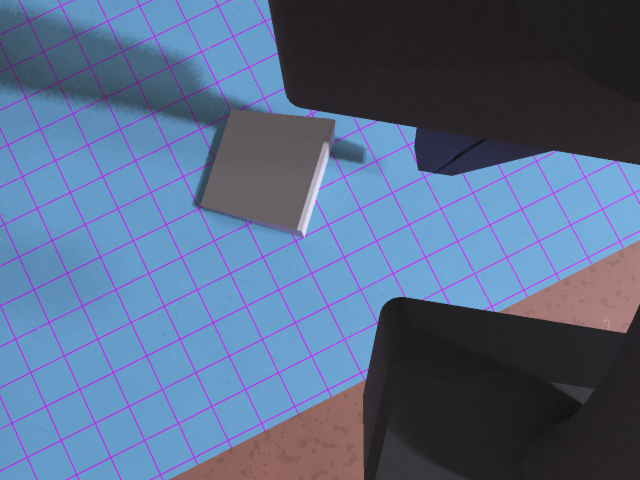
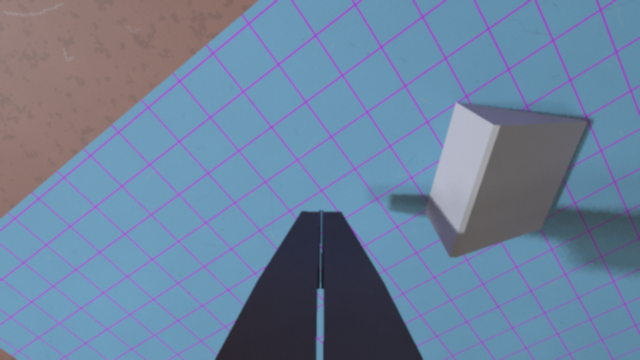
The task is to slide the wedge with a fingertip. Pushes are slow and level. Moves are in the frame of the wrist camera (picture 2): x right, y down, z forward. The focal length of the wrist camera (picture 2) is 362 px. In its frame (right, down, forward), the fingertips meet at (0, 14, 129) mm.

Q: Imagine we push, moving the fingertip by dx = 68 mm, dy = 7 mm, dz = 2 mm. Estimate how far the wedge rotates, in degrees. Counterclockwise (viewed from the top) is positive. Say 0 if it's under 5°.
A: 49

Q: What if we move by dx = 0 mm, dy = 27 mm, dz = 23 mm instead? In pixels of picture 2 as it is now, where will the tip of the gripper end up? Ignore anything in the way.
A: (321, 277)
